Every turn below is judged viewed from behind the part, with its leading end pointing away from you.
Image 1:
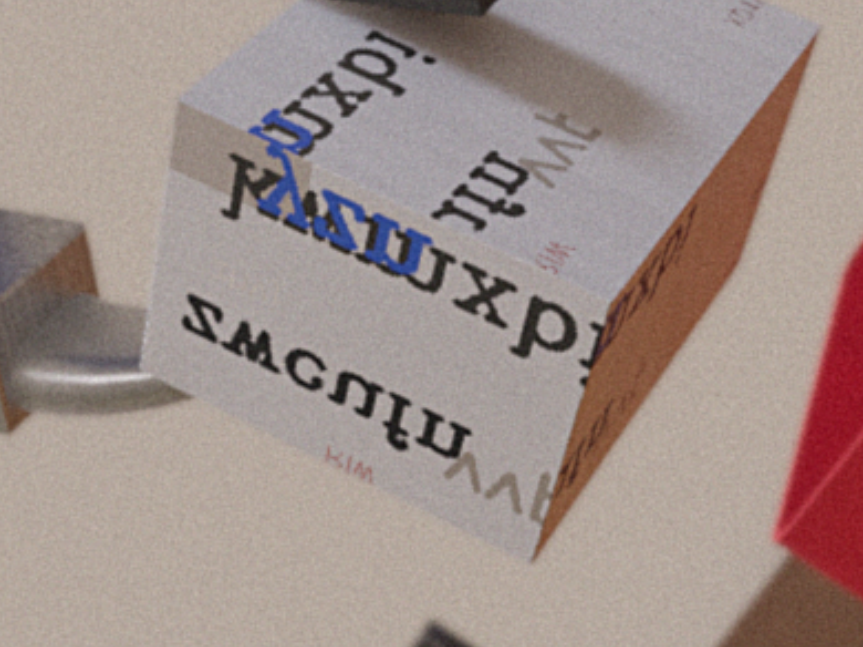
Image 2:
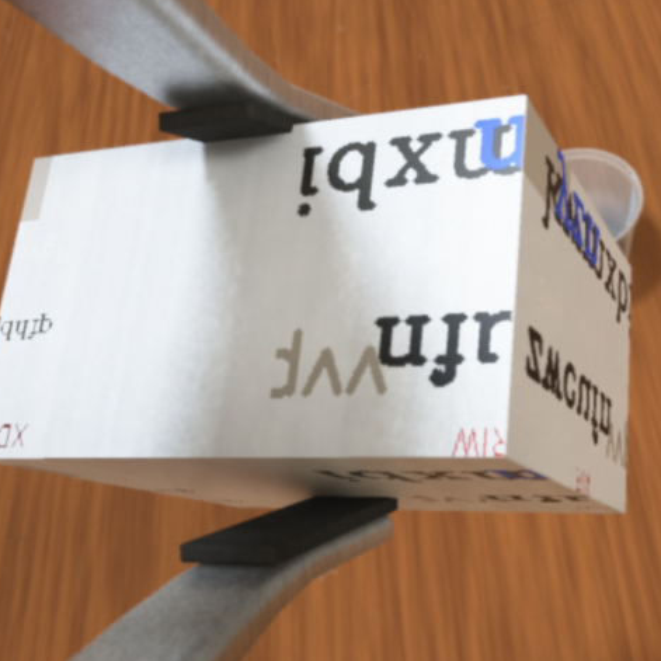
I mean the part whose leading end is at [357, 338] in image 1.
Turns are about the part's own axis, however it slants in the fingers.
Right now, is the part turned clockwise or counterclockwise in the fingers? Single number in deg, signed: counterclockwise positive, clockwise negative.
18

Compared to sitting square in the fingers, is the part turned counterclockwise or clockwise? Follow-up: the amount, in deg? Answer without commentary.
Counterclockwise, 18 degrees

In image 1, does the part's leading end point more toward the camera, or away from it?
Toward
